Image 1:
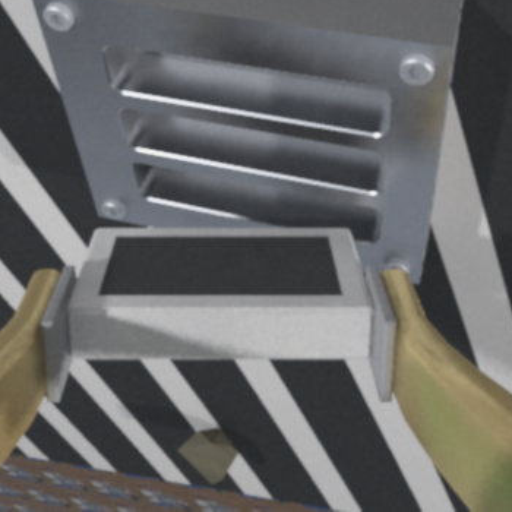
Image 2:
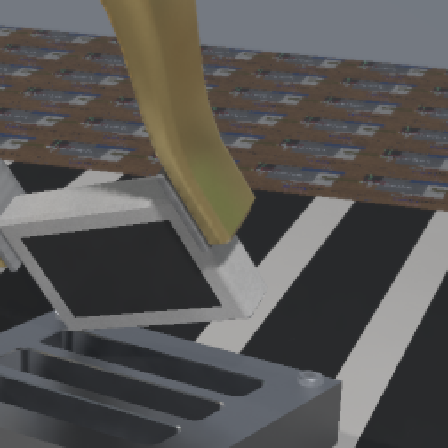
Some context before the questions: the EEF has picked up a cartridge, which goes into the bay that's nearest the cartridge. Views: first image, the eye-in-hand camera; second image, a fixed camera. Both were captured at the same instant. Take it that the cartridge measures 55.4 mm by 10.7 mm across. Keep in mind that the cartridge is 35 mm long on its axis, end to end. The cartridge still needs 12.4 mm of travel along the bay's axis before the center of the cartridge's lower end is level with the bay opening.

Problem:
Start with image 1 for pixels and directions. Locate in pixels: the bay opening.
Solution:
[252, 203]
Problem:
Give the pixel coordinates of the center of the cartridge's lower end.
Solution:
[222, 248]
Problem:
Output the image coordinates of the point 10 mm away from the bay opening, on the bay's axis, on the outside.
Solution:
[239, 238]
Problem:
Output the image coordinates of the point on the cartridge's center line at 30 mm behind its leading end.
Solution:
[220, 321]
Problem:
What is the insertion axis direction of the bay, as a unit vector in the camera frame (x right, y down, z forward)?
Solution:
[0.30, -0.70, 0.65]
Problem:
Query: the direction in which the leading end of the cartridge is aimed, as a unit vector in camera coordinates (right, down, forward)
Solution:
[0.00, -0.30, 0.95]
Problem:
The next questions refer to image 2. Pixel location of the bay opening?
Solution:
[149, 361]
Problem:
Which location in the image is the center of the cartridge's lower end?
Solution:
[166, 312]
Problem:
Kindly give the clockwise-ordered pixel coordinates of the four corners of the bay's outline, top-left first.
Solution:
[35, 341], [66, 327], [268, 381], [239, 397]
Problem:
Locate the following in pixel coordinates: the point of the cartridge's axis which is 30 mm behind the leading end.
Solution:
[103, 213]
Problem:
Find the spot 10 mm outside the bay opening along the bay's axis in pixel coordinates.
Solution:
[151, 320]
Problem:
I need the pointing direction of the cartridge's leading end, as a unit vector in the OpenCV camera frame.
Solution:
[0.48, 0.68, 0.55]
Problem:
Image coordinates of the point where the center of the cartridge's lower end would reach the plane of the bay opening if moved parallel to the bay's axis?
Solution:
[164, 362]
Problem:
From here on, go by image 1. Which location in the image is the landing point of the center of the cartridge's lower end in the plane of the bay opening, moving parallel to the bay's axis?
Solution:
[239, 205]
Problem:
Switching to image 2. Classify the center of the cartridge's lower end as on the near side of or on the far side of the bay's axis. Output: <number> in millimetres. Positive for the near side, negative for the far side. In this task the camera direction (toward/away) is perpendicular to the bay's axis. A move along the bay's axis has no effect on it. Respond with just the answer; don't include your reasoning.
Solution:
0
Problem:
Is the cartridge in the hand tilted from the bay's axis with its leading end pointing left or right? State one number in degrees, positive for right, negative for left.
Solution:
30
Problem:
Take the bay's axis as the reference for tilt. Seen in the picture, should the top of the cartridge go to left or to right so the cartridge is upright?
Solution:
right
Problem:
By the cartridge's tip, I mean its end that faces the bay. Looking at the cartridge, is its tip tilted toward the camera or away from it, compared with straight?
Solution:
away
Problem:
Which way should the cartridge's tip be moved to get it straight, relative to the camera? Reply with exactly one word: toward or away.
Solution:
toward
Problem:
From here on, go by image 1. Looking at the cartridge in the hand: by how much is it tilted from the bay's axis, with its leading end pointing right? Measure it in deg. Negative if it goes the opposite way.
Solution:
-9
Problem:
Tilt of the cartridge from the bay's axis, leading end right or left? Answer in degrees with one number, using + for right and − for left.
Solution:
-9
